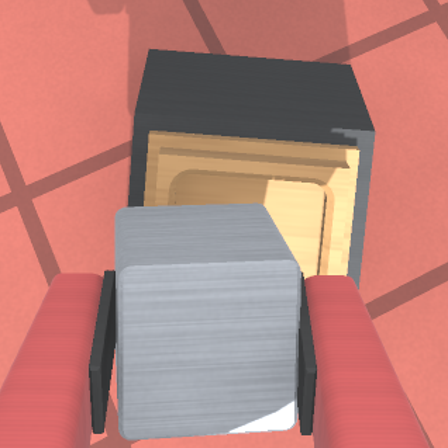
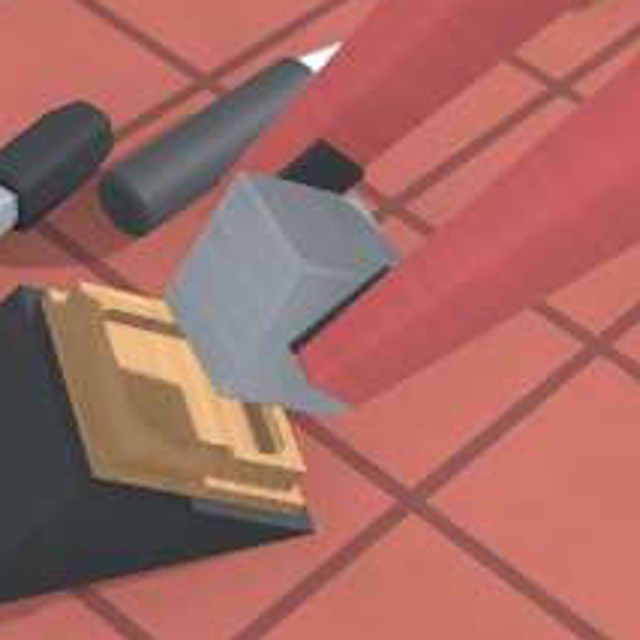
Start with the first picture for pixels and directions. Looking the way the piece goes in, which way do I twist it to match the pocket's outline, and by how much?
Clockwise, 3.9°
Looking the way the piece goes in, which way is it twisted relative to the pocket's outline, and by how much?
Counterclockwise, 3.9°
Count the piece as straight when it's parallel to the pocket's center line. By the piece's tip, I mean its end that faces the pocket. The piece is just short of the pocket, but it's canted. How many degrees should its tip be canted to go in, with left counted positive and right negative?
-7.0°
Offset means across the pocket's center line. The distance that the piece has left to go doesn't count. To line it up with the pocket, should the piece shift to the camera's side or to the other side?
the other side
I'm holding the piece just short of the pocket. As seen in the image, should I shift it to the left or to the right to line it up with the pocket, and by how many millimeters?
To the right, 8.6 mm
